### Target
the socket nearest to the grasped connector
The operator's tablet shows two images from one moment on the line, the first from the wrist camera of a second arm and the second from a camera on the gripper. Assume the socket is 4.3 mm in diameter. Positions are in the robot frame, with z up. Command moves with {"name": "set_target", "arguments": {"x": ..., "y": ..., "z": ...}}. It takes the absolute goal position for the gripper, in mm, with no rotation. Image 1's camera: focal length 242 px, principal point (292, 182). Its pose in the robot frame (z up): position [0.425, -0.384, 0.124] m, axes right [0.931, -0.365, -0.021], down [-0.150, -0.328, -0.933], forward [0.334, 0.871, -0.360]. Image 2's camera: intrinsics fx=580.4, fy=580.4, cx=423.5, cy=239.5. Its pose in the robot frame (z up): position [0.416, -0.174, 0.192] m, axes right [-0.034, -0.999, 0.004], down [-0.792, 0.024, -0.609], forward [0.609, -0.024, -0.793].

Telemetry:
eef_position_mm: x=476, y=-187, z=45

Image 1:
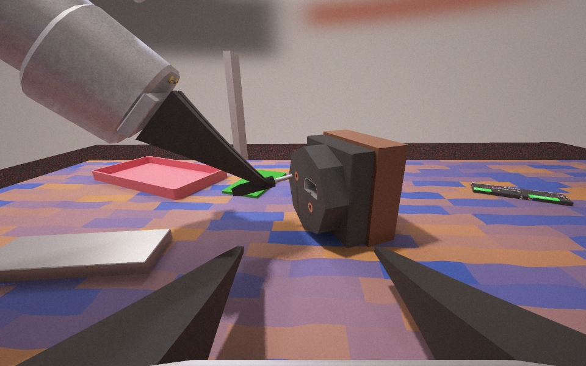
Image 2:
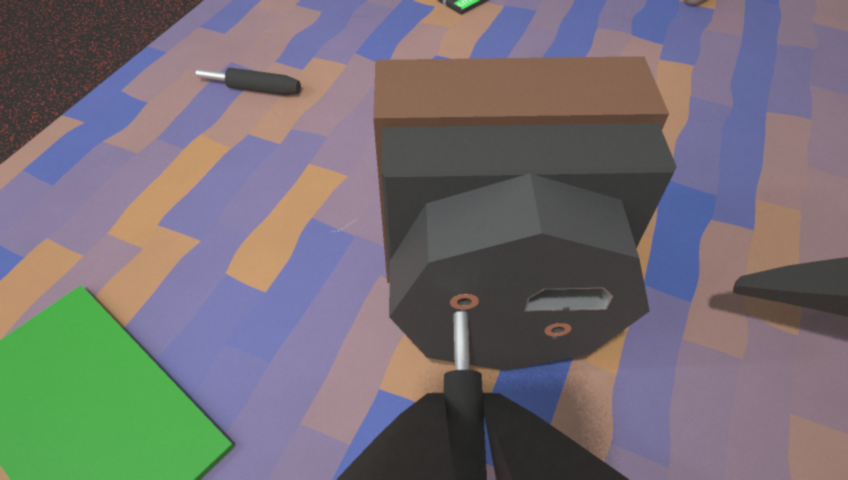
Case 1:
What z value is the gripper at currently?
45
